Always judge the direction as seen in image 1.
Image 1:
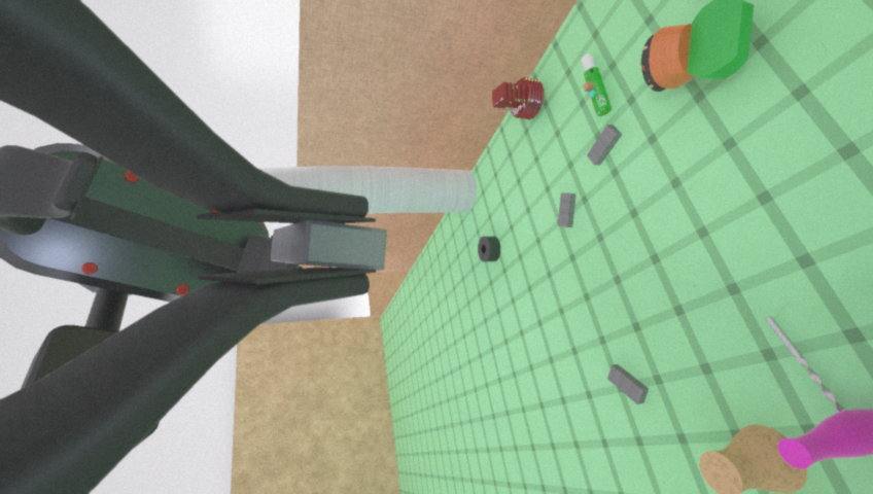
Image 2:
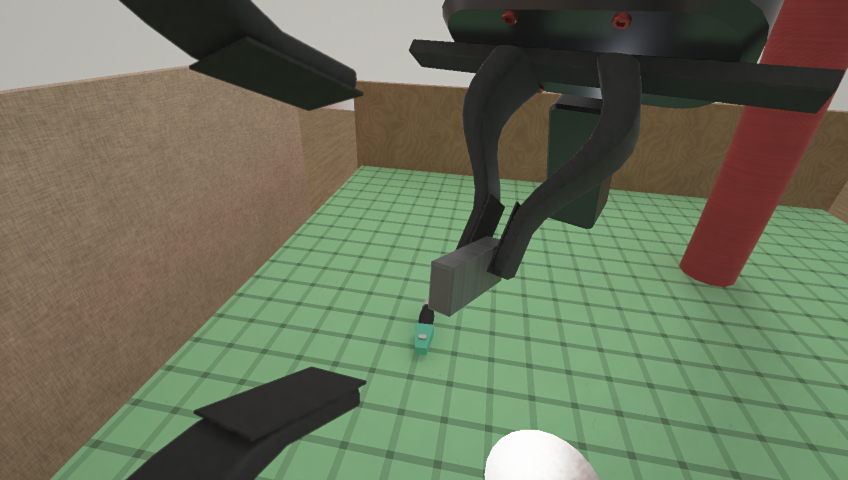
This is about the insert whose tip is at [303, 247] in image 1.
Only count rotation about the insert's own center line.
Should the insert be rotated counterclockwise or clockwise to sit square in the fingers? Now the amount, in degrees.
counterclockwise, 6°
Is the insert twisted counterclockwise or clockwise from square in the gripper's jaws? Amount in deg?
clockwise, 6°
